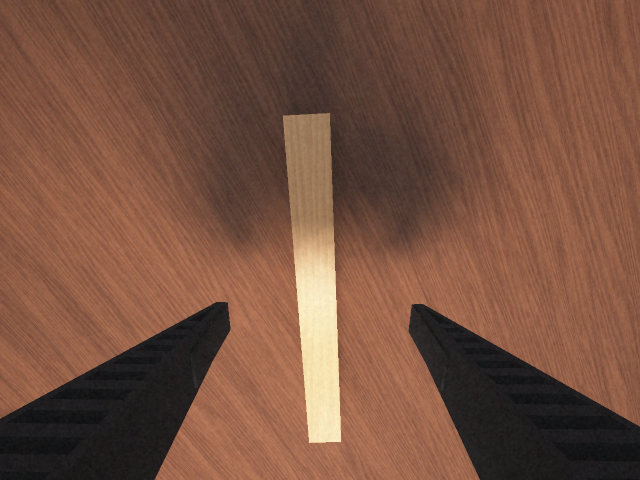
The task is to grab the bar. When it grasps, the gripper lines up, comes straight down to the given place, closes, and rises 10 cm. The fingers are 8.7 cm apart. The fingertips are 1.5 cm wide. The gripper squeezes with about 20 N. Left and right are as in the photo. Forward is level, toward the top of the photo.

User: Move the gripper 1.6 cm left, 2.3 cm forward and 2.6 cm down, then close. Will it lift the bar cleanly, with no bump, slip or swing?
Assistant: No

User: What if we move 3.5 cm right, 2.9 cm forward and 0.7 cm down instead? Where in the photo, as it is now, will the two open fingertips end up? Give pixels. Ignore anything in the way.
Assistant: (302, 255) and (484, 257)

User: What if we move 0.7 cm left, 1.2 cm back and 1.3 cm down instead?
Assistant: (226, 321) and (386, 323)

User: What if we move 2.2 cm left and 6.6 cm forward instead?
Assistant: (159, 173) and (371, 175)
